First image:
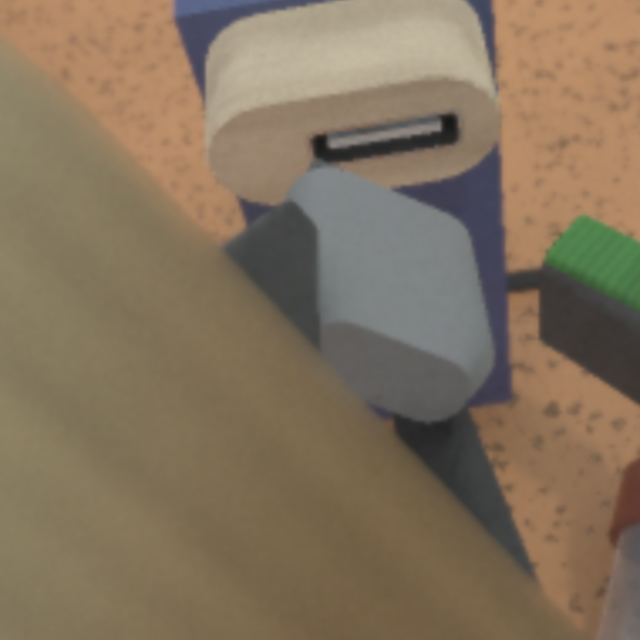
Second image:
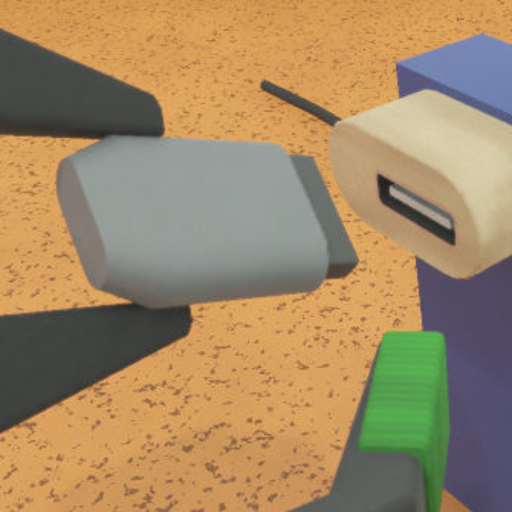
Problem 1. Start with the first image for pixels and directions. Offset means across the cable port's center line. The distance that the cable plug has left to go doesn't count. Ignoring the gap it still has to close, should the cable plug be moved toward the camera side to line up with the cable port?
No

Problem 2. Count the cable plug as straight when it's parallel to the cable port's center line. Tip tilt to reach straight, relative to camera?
21° toward the camera.

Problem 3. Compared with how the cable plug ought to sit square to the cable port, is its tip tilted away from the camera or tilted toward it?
Away from the camera

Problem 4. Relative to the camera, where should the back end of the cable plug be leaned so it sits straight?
Away from the camera

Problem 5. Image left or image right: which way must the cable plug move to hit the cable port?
Image right

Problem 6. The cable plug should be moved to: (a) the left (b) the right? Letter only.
b

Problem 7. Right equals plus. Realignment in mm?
2.2 mm

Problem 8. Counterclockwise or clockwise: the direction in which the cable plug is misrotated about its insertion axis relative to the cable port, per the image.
clockwise

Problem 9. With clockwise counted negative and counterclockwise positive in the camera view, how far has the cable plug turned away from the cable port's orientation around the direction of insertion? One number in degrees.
-35°

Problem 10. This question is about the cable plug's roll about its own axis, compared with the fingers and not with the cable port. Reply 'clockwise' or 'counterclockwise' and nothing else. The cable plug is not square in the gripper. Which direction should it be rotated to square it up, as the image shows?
clockwise

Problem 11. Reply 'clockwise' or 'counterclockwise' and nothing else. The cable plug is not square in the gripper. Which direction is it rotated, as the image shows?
counterclockwise

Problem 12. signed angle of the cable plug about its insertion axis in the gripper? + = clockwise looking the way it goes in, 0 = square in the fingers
-28°
